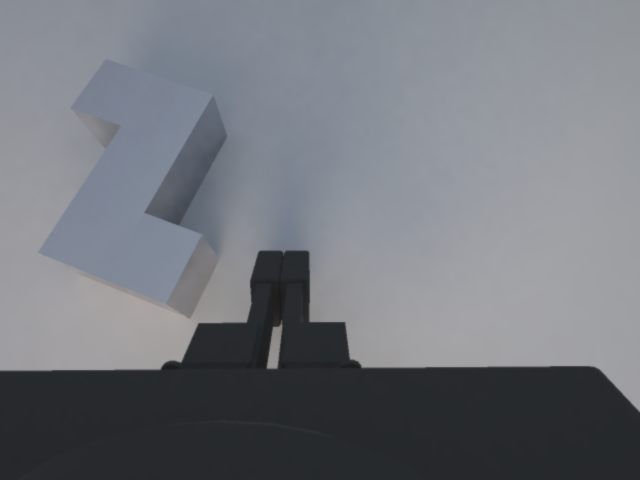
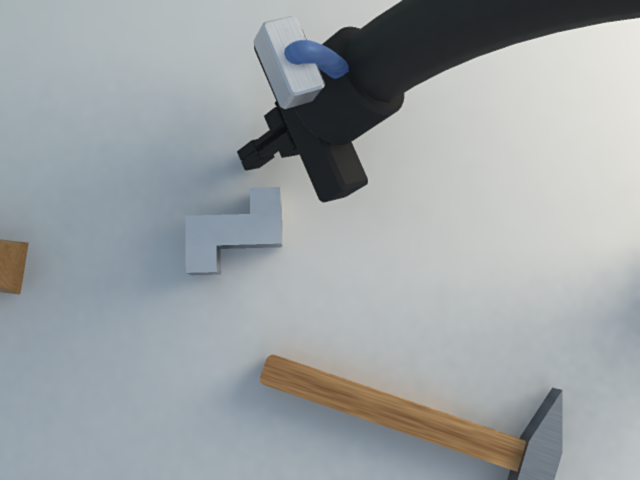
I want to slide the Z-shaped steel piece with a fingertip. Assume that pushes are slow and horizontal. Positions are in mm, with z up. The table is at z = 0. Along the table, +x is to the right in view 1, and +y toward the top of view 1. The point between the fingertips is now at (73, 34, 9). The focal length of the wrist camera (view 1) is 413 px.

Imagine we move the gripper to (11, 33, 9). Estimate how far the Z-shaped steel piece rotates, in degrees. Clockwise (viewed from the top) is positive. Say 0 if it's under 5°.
40

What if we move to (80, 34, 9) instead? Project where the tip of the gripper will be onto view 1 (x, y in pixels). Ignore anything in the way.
(305, 272)

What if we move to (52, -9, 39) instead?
(182, 406)

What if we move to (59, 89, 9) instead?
(253, 136)

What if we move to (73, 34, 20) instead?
(282, 262)

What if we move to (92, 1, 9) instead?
(342, 372)
